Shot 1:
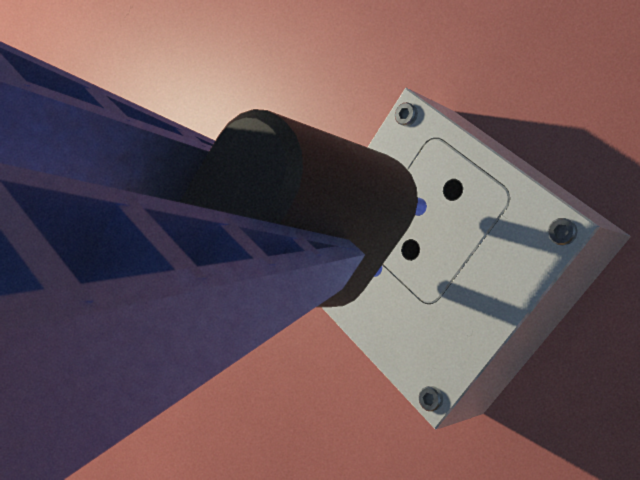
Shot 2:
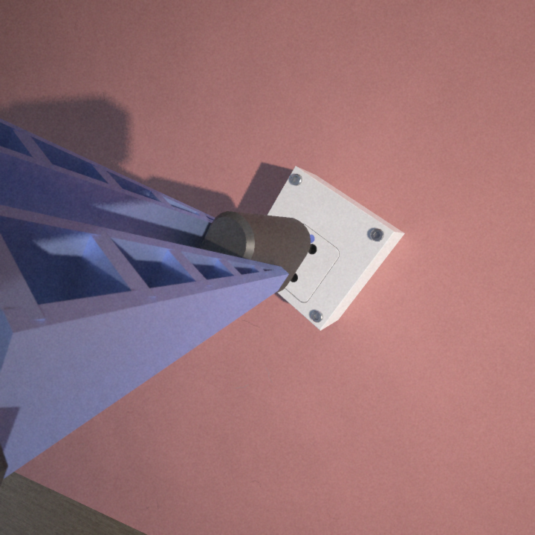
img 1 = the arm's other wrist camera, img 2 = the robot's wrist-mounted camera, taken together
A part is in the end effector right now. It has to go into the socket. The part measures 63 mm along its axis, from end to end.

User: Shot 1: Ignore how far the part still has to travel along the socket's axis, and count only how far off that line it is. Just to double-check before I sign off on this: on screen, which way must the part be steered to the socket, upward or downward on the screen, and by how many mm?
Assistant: Upward, 5.8 mm
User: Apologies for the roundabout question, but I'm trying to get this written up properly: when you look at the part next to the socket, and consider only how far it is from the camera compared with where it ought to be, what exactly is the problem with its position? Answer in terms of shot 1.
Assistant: It's too far from the camera
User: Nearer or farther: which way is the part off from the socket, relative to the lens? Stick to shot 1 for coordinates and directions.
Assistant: Farther
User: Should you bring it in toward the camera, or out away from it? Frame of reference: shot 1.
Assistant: In toward the camera
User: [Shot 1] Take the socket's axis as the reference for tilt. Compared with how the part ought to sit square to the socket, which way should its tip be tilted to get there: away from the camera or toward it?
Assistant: Toward it
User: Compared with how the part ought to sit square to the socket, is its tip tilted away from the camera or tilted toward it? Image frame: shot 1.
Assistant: Away from the camera
